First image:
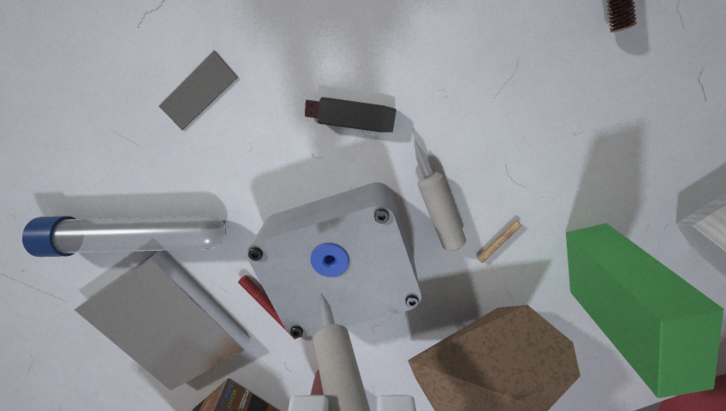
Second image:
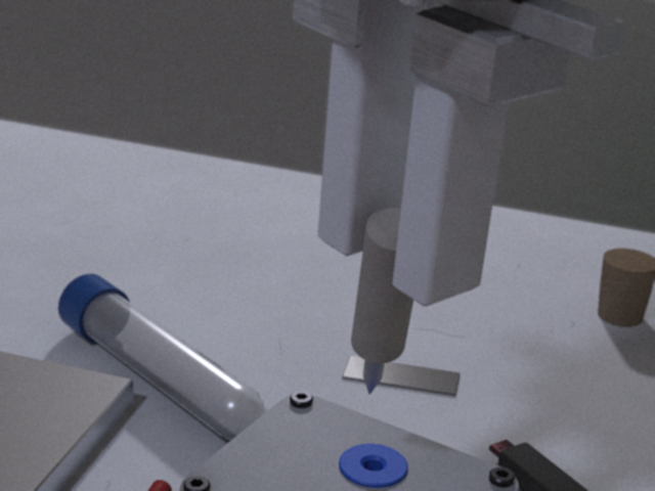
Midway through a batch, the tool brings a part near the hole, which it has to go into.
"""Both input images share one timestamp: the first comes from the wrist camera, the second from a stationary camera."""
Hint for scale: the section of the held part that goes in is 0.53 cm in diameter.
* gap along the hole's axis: 23 mm
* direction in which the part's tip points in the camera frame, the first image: [-0.27, -0.57, 0.78]
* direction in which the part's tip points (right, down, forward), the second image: [-0.07, 0.69, 0.72]
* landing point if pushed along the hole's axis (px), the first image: (327, 265)
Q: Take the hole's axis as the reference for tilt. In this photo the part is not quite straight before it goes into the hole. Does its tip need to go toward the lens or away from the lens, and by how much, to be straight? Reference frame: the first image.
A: Away from the lens, 9°
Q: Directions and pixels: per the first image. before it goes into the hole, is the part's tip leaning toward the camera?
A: yes
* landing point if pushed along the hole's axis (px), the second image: (363, 463)
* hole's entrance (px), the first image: (329, 261)
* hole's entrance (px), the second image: (373, 462)
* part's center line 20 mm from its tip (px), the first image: (330, 332)
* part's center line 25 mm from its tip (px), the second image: (379, 333)
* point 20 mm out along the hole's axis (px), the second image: (379, 401)
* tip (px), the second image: (369, 393)
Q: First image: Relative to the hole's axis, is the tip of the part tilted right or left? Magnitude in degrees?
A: left, 19°
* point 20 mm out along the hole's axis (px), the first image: (324, 285)
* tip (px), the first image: (321, 294)
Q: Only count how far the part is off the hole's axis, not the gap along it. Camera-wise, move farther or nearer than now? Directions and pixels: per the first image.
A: Nearer
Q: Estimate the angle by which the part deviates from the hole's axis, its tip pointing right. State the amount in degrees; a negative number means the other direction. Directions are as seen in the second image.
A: -3
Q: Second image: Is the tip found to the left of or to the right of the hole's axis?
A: left
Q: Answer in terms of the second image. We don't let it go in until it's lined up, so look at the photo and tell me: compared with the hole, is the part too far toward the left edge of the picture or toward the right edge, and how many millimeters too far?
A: Toward the left edge, 3 mm
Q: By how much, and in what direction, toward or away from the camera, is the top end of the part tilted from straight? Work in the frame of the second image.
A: 21° toward the camera
